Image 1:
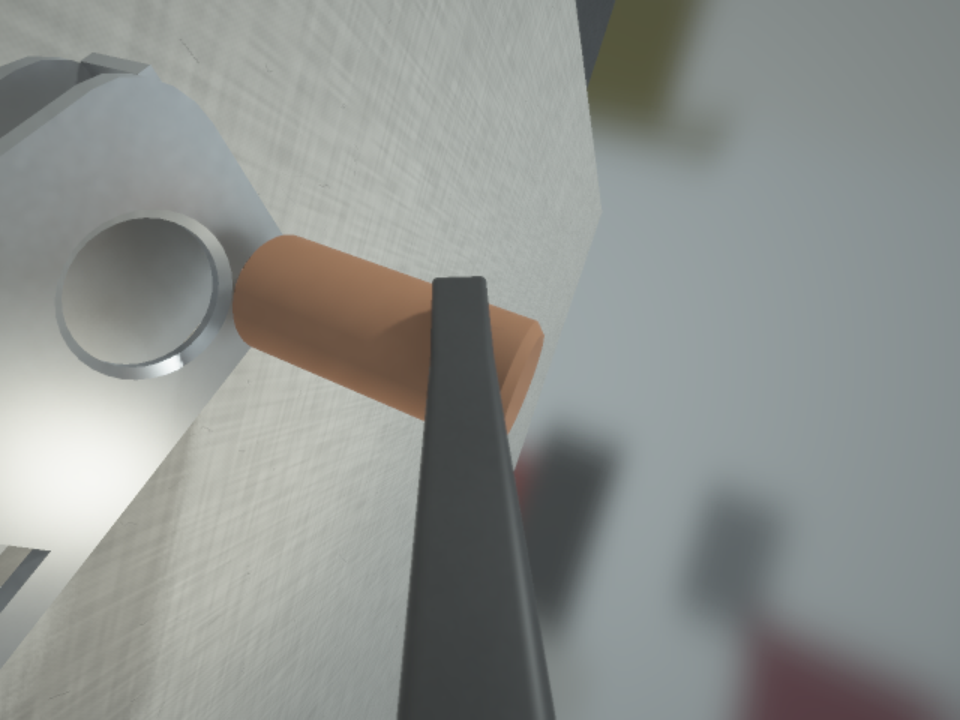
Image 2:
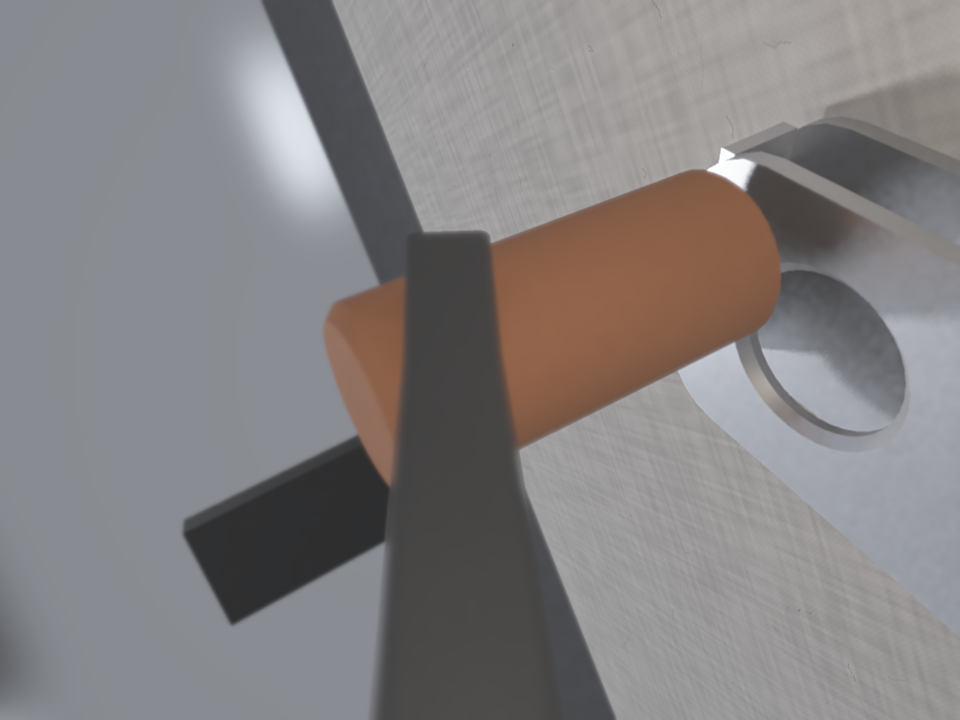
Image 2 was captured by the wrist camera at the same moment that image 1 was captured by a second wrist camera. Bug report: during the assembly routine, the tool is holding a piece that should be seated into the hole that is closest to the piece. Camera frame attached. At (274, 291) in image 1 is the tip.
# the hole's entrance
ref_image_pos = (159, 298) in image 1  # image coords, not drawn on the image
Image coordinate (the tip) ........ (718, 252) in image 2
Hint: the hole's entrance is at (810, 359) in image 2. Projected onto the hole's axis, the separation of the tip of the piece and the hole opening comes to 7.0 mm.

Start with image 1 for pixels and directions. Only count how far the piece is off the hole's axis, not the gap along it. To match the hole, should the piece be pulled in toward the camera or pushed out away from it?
Pulled in
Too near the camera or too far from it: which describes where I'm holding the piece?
Too far from it.
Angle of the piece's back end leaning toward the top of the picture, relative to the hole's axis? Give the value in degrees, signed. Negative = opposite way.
-1
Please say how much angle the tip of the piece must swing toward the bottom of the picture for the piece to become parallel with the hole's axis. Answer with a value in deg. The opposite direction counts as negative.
1
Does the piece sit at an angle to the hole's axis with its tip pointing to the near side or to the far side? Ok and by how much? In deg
near side, 3°
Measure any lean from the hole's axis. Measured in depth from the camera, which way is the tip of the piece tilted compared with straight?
Toward the camera
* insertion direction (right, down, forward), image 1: [-0.91, -0.33, 0.26]
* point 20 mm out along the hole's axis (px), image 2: (720, 412)
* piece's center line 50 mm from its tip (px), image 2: (450, 368)
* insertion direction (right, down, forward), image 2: [0.86, -0.41, 0.30]
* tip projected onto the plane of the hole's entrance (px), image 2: (750, 236)
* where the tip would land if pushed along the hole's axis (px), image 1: (251, 283)
